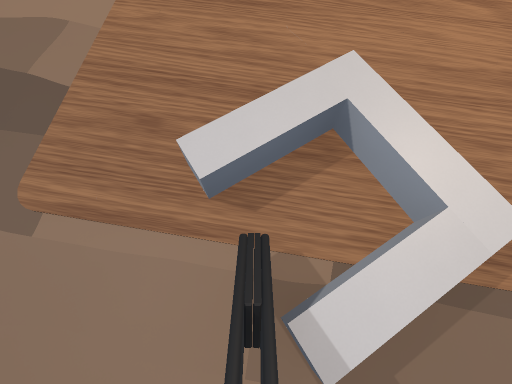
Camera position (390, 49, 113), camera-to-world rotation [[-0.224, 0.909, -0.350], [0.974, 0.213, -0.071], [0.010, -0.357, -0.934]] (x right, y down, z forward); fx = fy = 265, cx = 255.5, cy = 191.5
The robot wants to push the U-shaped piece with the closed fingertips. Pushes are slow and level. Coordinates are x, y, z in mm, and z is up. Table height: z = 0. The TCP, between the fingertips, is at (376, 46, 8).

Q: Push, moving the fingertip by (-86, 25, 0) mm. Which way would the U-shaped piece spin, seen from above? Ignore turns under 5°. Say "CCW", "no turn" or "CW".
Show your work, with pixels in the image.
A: The push goes from (253, 252) to (342, 92).
In the image, it goes mostly up.
The center of mass is at (351, 180).
The push's line passes left of the center of mass.
Pushing up, left of the center of mass, turns it clockwise.
Answer: CW
